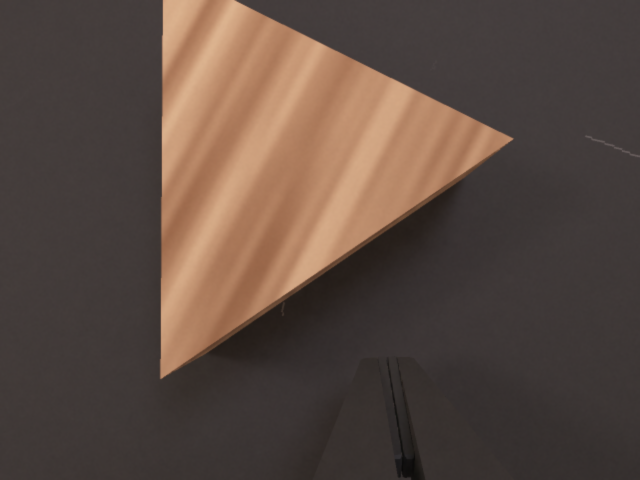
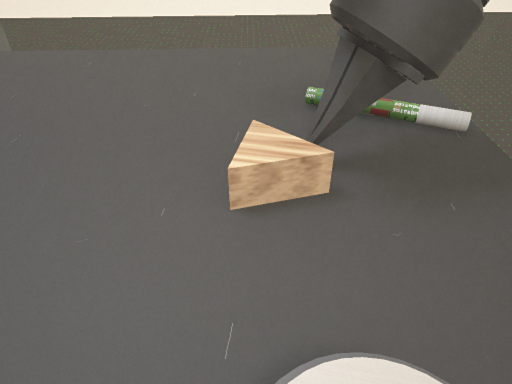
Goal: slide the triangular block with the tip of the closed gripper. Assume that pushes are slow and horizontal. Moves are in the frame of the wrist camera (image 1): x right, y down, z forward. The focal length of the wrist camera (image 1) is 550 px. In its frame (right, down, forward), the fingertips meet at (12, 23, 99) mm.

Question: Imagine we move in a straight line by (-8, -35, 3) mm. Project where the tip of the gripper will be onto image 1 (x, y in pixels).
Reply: (344, 173)

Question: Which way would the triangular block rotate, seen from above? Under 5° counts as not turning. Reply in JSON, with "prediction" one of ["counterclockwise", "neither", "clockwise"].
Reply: {"prediction": "counterclockwise"}
